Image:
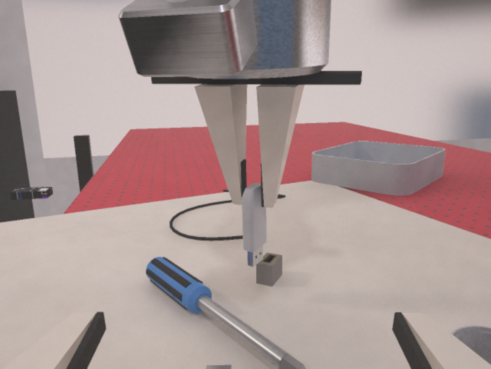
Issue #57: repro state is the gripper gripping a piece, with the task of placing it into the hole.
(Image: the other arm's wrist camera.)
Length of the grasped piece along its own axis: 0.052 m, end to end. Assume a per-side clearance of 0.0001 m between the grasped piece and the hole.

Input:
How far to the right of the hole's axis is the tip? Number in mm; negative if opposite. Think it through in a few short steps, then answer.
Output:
Tip at (255, 262), hole at (269, 258)
Gap along the axis ≈ 9.0 mm
Pushed straight in, it lands at (255, 275)
Its miss has a component of 13.9 px to the left
Scale that way ≈ 1.48 px/mm
Offset = 13.9 / 1.48 = 9.4 mm
=> -9.4
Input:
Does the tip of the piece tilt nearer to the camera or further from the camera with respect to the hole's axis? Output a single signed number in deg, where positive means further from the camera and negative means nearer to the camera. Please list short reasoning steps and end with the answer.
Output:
If it were straight, the piece would be seen about 65° from end-on
It's seen about 59° from end-on
Its upper end leans 65 - 59 = 6° nearer to the camera, so its tip points further from the camera
=> 6
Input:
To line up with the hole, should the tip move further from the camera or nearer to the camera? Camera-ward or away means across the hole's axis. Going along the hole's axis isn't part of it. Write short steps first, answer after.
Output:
Tip at (255, 262), hole at (269, 258)
Gap along the axis ≈ 9.0 mm
Pushed straight in, it lands at (255, 275)
Its miss has a component of 16.3 px nearer to the camera
Scale that way ≈ 0.66 px/mm
Offset = 16.3 / 0.66 = 24.7 mm
=> further
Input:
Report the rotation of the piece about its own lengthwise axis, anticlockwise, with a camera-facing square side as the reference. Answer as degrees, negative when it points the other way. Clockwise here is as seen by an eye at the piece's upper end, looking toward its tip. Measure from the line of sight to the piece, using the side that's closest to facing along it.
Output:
-33
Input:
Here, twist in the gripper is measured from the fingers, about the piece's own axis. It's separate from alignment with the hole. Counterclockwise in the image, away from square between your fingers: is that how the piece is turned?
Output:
No
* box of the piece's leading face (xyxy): [247, 257, 263, 267]
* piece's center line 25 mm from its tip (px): (254, 226)
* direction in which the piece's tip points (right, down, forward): [0.03, 0.94, 0.34]
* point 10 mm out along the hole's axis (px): (269, 245)
